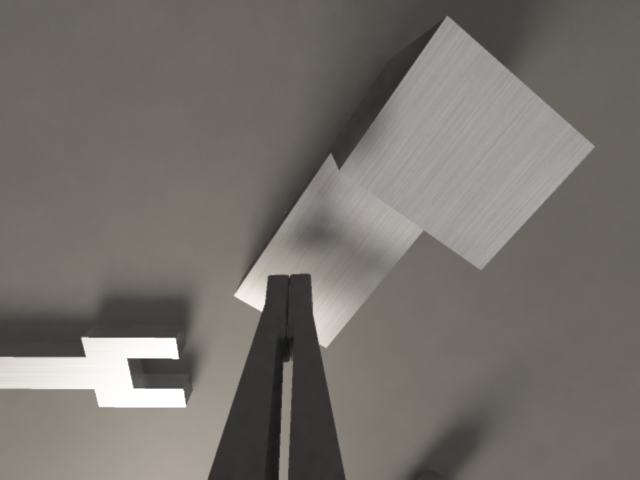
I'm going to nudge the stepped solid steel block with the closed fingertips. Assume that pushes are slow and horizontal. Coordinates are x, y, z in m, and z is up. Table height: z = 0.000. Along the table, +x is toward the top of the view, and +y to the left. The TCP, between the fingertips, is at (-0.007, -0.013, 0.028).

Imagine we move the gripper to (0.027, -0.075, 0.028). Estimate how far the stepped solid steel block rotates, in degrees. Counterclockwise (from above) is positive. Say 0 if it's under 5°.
31
